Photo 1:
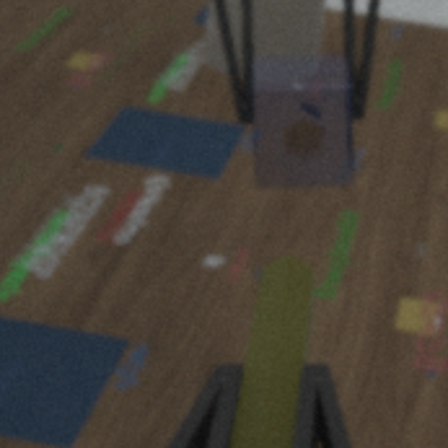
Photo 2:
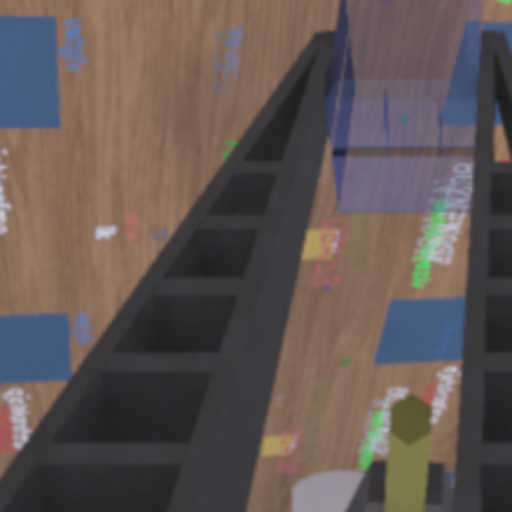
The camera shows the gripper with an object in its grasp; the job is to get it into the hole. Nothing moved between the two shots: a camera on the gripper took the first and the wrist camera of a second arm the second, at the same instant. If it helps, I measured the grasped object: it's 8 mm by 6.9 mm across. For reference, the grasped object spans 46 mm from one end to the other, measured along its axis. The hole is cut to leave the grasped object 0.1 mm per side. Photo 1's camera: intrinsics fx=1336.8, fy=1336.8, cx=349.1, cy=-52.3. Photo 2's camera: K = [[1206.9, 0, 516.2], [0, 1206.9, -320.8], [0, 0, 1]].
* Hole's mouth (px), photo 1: [303, 138]
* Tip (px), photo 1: [288, 281]
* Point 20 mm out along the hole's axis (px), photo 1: [306, 176]
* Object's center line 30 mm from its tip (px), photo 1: [270, 408]
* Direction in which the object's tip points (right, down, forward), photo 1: [0.02, -0.24, 0.97]
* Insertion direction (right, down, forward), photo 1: [-0.06, -0.18, 0.98]
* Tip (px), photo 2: [410, 419]
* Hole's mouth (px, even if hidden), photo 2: [415, 148]
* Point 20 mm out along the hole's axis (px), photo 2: [421, 237]
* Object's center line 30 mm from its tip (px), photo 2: [405, 495]
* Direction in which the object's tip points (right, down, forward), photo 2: [0.08, -0.81, -0.58]
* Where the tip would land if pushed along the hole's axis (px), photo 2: [387, 163]
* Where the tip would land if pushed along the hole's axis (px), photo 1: [283, 127]
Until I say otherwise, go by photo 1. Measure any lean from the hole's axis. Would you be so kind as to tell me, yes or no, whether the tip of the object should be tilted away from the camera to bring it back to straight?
Yes
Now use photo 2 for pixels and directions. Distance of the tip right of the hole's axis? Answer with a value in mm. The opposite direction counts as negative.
-3.9
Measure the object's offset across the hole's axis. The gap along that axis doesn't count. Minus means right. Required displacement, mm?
-3.9 mm
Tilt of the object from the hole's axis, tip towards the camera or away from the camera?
Towards
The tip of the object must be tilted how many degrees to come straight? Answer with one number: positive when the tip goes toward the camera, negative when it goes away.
-4°
